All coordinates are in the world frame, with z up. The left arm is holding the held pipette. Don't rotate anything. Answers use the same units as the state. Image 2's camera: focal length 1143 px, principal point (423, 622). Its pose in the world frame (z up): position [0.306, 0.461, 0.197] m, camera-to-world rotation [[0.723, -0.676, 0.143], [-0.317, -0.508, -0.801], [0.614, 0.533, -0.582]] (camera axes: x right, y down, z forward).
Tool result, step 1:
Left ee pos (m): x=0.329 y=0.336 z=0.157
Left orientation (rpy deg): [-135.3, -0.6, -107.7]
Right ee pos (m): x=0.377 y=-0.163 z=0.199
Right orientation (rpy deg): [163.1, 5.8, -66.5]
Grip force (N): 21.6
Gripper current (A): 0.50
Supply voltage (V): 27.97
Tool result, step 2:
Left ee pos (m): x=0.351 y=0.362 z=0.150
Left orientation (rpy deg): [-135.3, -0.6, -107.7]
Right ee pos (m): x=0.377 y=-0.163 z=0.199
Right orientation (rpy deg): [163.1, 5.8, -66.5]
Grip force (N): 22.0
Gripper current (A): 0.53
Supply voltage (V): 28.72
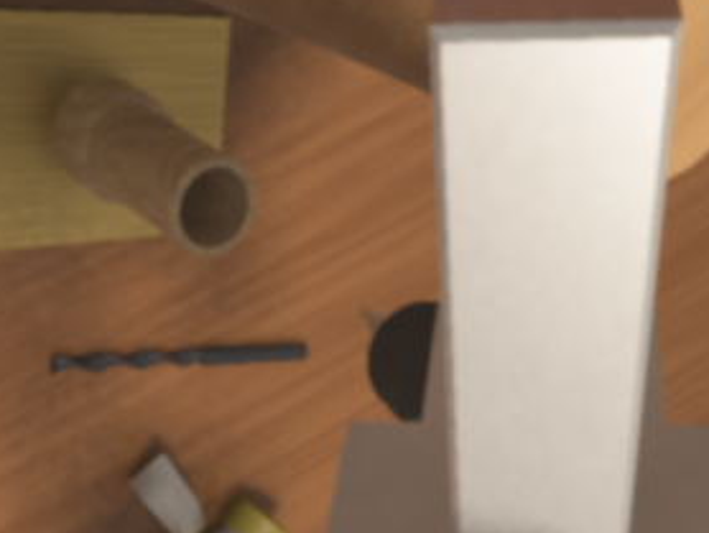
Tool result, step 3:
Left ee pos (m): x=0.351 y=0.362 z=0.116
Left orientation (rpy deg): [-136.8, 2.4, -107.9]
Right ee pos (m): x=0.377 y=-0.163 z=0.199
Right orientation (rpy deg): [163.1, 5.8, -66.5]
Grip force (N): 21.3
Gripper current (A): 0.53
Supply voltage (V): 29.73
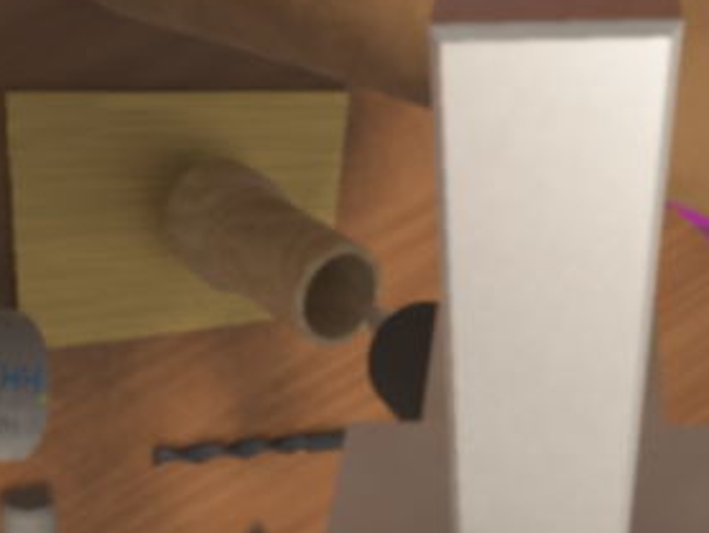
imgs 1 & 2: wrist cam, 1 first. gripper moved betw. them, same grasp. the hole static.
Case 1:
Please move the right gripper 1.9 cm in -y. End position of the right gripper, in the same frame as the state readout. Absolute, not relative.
x=0.377 y=-0.182 z=0.199
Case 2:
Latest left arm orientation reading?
[-136.8, 2.4, -107.9]
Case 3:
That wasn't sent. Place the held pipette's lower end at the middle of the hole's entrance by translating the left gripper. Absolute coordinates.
x=0.350 y=0.362 z=0.109
